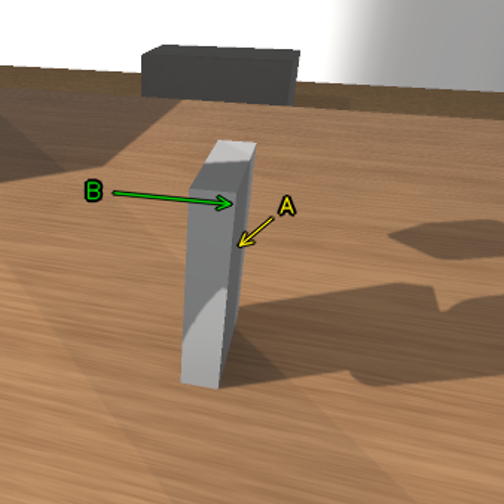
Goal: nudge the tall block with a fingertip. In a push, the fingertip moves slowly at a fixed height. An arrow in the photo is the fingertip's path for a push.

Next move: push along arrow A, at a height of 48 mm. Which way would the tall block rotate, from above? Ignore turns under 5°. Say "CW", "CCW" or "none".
none
